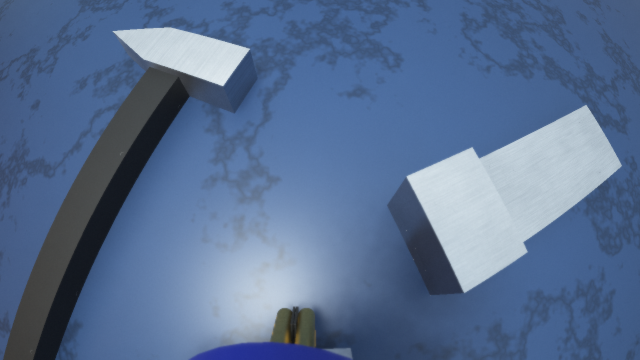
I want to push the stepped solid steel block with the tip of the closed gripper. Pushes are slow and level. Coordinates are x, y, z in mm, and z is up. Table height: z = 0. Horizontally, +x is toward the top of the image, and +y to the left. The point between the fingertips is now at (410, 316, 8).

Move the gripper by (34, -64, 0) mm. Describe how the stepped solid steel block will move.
It slides along with almost no turn.
